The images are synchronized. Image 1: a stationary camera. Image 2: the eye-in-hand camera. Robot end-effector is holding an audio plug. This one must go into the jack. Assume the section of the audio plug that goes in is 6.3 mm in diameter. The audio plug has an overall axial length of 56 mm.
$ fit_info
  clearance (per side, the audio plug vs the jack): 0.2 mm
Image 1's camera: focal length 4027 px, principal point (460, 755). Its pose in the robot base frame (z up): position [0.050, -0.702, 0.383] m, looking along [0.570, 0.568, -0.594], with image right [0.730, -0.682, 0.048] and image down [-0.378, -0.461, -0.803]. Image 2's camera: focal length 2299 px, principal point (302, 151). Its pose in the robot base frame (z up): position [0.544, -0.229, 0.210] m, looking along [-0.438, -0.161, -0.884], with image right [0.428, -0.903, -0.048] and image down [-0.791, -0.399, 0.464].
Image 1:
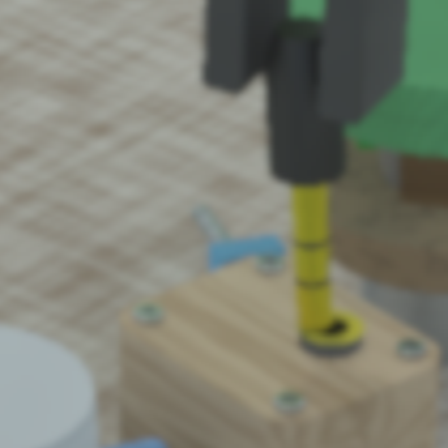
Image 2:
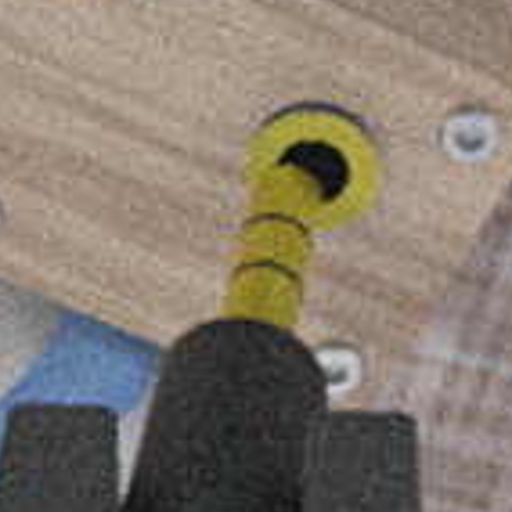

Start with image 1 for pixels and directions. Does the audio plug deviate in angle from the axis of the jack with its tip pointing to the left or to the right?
Right

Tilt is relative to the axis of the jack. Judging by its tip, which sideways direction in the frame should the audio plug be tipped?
Left

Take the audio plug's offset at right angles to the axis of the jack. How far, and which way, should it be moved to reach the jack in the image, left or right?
3 mm right

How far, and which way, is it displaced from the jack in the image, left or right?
3 mm left

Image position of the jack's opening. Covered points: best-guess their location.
(330, 326)

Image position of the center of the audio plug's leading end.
(314, 324)

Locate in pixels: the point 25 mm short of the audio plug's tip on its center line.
(309, 195)

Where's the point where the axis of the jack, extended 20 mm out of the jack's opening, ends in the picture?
(333, 223)

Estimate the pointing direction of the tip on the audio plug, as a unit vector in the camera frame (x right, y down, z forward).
[0.02, 0.80, 0.60]

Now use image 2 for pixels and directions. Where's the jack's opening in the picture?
(312, 172)

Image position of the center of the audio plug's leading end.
(287, 191)

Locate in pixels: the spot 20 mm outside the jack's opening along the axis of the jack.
(301, 289)

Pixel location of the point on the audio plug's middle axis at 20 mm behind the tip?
(259, 316)

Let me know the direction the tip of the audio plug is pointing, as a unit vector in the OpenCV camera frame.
[0.11, -0.49, 0.87]

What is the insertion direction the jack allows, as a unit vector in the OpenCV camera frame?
[0.05, -0.46, 0.88]

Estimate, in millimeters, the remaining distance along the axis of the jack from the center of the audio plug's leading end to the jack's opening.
1 mm

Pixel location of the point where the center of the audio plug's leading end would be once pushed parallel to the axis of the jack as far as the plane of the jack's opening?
(287, 188)

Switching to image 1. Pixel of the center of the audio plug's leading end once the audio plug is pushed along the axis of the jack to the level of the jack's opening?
(314, 328)

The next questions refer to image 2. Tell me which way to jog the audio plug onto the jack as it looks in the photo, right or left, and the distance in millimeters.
Right, 2 millimeters
